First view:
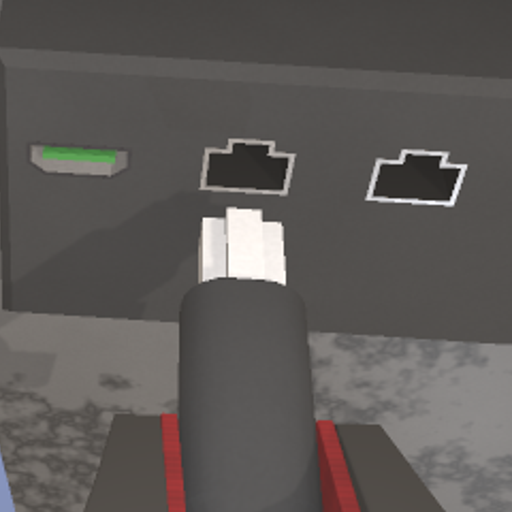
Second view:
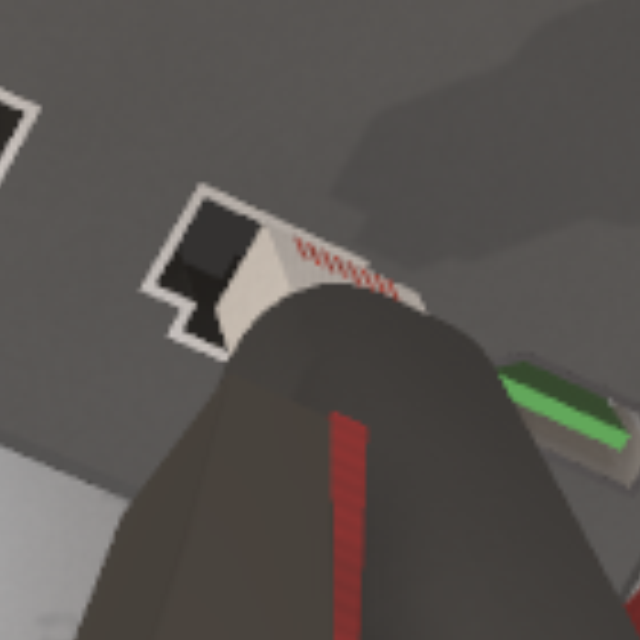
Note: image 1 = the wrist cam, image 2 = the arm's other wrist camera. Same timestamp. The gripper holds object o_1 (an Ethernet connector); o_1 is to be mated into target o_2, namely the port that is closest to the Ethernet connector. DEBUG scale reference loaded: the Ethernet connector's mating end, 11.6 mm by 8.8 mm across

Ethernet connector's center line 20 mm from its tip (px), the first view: (243, 337)
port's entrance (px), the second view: (255, 275)

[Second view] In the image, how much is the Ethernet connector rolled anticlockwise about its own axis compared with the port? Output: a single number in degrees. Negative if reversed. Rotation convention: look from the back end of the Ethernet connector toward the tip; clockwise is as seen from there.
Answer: 0
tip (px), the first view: (239, 234)
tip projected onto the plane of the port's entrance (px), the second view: (291, 240)
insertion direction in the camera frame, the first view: [0.06, -0.70, 0.71]
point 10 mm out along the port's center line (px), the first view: (249, 217)
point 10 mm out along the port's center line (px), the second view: (277, 333)
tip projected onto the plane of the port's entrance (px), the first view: (237, 187)

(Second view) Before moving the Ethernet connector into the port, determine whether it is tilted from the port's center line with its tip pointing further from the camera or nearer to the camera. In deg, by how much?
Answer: nearer, 1°
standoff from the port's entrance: 10 mm
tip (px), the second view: (316, 299)
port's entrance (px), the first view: (246, 171)

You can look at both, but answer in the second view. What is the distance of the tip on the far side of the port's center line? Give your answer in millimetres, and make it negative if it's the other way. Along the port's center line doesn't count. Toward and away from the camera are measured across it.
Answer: -1

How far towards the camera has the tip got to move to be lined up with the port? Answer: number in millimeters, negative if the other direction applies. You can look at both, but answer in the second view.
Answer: -1
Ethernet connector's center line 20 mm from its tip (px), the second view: (373, 440)

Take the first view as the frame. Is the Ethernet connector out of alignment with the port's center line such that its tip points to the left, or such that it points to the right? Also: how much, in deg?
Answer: 0°

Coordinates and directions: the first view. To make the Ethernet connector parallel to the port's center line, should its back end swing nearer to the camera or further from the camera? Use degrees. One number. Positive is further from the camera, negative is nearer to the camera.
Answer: 1
